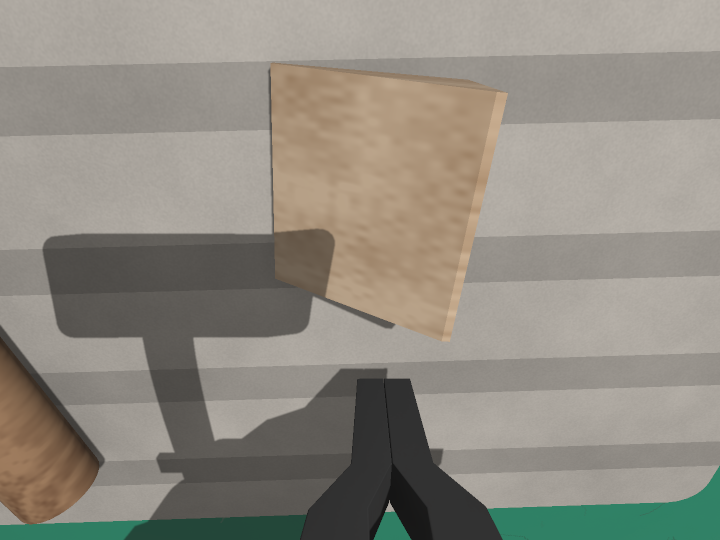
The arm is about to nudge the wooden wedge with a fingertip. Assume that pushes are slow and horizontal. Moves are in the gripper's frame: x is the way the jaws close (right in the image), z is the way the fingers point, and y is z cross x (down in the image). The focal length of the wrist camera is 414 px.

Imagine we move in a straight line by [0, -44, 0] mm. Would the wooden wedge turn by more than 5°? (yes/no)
no

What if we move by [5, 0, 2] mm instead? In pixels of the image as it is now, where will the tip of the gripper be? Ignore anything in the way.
[398, 392]

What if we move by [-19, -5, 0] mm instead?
[320, 387]
